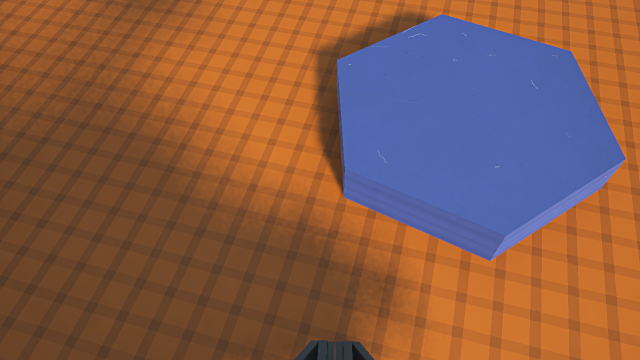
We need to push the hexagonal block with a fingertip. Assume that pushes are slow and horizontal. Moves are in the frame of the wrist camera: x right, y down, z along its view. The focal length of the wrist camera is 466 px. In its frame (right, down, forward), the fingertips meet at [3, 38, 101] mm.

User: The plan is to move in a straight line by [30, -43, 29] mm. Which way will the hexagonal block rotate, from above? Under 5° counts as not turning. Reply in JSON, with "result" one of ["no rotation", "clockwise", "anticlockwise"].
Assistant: {"result": "no rotation"}

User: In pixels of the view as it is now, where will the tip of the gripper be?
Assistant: [437, 160]

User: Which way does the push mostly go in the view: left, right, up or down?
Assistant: up

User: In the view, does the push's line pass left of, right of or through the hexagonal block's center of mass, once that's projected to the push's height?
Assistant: Through it
